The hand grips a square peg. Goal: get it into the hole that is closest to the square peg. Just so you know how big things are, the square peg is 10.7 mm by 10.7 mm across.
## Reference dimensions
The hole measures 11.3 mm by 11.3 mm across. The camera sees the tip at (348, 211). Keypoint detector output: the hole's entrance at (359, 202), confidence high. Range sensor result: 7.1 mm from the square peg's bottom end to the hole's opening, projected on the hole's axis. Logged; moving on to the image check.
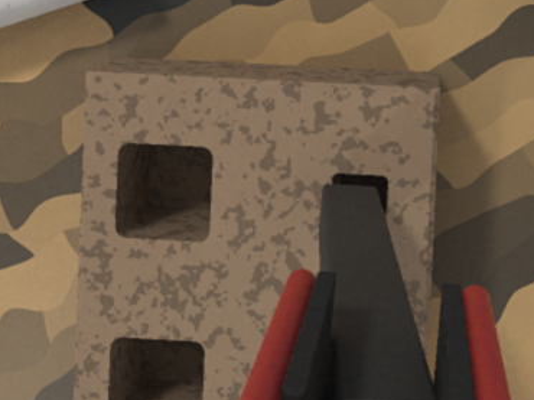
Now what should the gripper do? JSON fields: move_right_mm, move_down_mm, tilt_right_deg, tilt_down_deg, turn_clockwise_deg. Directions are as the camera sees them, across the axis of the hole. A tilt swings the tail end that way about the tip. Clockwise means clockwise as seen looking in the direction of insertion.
{"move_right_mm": 1.7, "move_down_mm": 0.0, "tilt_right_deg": -6, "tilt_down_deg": 0, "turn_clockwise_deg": -2}

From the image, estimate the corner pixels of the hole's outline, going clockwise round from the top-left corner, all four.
(332, 172), (388, 175), (385, 232), (329, 229)

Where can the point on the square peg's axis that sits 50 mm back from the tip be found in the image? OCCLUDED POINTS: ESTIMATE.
(362, 307)

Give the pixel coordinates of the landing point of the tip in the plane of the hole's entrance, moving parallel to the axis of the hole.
(350, 202)

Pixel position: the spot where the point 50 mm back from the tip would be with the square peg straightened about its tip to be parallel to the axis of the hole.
(322, 306)
